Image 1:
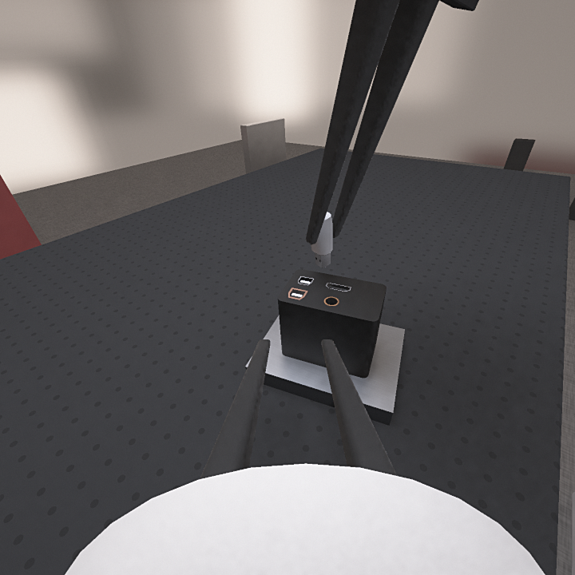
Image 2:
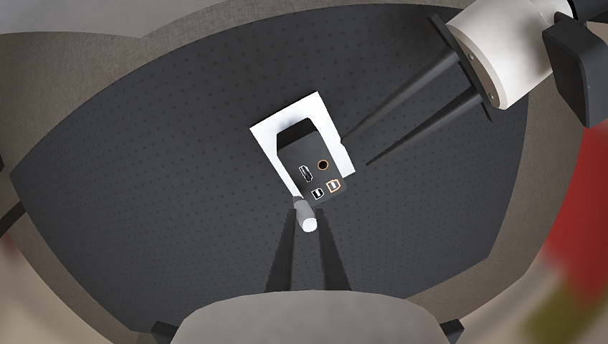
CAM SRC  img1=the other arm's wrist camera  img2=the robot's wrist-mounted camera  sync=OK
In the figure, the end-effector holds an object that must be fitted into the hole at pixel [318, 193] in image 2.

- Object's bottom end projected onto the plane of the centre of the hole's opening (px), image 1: (322, 269)
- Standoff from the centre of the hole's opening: 4.3 mm

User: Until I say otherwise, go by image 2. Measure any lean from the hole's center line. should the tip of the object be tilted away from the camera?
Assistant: no

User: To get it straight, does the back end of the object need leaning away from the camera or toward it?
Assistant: Away from the camera

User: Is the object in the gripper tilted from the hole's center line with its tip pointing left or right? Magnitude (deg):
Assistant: Left, 9°

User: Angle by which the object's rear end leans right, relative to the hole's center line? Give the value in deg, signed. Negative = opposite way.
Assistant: 9
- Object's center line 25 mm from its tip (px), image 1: (321, 232)
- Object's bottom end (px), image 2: (297, 199)

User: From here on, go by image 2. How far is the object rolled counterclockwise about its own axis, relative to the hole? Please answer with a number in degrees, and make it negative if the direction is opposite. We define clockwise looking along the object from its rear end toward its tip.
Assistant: -28

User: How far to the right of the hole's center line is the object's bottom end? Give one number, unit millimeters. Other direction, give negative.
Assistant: -18.0

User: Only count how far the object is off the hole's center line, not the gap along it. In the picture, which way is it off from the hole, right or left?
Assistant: left
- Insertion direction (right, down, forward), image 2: [-0.12, -0.43, 0.89]
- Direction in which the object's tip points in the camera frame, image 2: [-0.26, -0.36, 0.90]
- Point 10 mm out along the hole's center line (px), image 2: (320, 199)
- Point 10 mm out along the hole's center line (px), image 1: (305, 267)
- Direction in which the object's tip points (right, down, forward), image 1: [0.09, 0.71, 0.70]
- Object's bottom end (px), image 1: (322, 263)
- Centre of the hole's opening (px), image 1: (305, 280)
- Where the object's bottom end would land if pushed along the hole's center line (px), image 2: (296, 197)
